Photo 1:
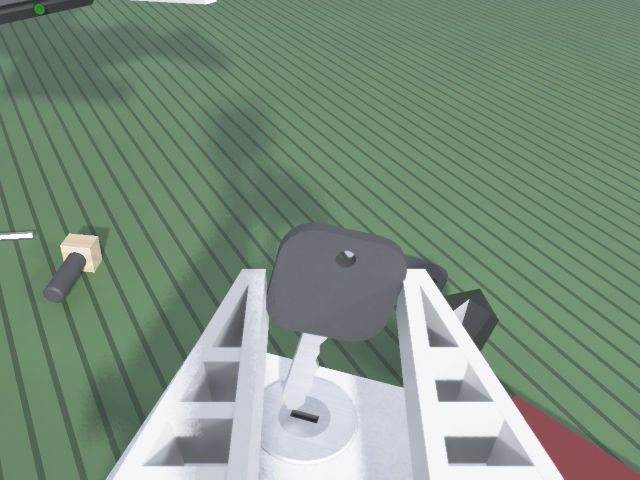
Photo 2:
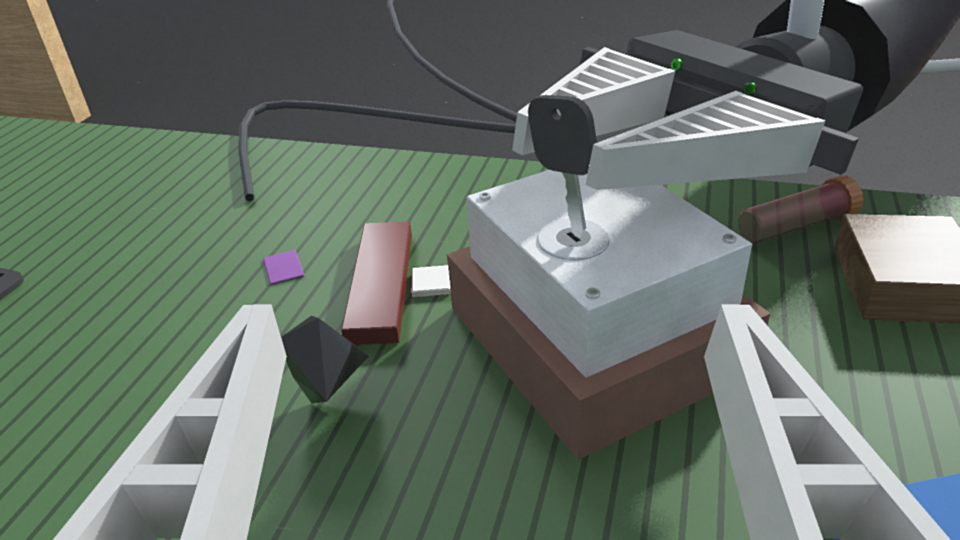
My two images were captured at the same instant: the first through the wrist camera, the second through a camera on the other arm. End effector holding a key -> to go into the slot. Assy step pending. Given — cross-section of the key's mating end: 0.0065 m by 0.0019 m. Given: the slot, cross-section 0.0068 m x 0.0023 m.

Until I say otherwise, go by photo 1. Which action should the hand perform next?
Swing the key's upper end 11.8° left, pivoting on its tip. Roll it 16.8° clockwise, as seen from its upper end. Shift the key 3.1 mm right and 0.8 mm toward the camera. Then guide it straight in.

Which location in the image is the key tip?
[292, 406]

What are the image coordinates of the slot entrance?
[304, 416]

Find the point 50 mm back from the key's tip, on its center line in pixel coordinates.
[352, 235]

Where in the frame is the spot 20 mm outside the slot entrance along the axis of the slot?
[308, 355]

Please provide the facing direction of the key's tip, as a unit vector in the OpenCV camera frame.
[-0.26, 0.80, 0.54]

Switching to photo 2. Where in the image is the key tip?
[578, 235]

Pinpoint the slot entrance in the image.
[573, 237]

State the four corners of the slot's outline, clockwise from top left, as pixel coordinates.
[565, 233], [570, 231], [581, 240], [576, 242]

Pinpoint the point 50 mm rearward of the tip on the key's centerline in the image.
[556, 98]

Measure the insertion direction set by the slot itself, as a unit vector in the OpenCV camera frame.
[0.05, 0.80, 0.59]

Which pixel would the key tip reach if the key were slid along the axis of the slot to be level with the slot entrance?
[578, 241]

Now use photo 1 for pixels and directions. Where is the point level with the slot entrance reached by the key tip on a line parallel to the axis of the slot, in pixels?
[291, 413]

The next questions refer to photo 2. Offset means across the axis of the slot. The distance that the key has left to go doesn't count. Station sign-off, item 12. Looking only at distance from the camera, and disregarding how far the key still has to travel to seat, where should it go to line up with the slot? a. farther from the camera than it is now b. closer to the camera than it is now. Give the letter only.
a

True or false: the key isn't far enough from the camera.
True

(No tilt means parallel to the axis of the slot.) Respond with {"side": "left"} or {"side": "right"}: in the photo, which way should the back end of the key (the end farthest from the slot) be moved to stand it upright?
{"side": "right"}
